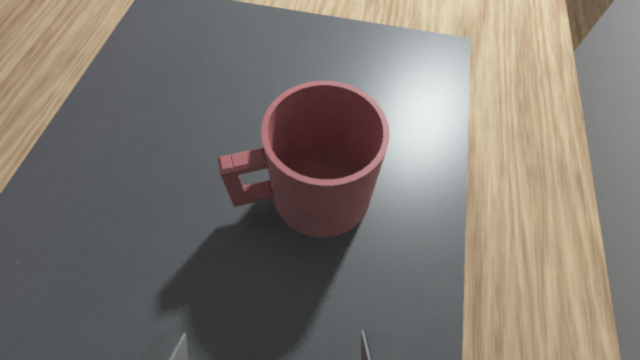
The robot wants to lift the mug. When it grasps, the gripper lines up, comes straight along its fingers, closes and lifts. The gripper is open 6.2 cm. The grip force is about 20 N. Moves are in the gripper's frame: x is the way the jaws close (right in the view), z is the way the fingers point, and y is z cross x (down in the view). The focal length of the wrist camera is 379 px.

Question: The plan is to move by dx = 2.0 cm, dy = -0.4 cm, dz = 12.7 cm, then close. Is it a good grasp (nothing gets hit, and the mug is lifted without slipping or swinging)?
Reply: No
